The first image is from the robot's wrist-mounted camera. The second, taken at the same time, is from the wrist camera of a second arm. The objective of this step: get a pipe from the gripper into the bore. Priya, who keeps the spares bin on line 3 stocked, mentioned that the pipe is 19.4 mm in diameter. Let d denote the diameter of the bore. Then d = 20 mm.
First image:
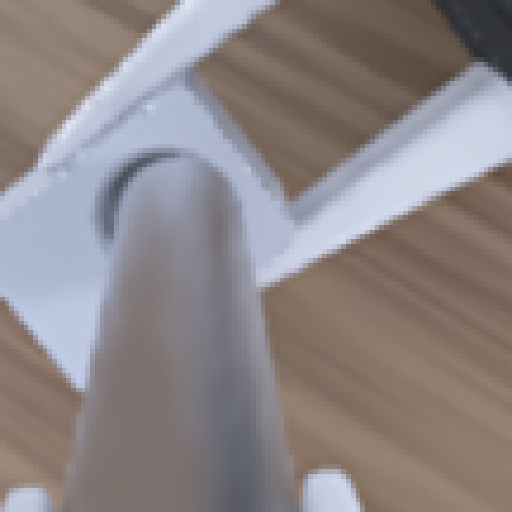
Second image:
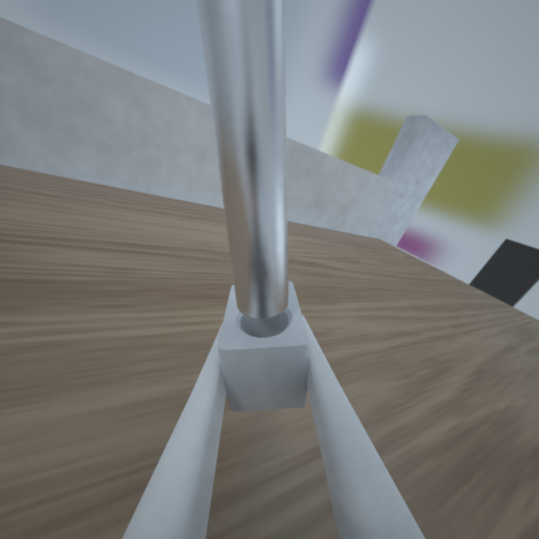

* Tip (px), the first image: [180, 218]
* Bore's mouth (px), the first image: [163, 216]
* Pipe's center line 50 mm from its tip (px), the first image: [180, 319]
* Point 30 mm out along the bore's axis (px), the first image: [161, 266]
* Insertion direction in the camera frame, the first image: [-0.01, -0.17, 0.98]
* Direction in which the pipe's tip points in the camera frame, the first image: [-0.01, -0.17, 0.98]
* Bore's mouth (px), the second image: [264, 317]
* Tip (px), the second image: [262, 301]
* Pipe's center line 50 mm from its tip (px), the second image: [251, 152]
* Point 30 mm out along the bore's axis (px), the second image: [259, 248]
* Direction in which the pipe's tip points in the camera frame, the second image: [0.05, 0.91, 0.41]
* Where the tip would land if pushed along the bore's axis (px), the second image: [264, 322]
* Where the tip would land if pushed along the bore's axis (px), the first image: [180, 204]
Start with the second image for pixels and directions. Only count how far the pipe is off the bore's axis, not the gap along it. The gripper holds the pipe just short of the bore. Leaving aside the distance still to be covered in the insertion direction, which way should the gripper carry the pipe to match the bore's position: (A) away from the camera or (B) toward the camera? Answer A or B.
A
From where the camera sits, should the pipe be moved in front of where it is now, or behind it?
behind
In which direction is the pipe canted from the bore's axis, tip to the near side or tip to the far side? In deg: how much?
0.0°
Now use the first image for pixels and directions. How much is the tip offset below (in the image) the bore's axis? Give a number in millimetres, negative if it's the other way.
-2.0
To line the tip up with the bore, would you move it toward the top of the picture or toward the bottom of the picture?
Down
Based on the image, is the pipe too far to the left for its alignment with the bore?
No
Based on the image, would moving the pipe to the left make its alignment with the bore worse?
No
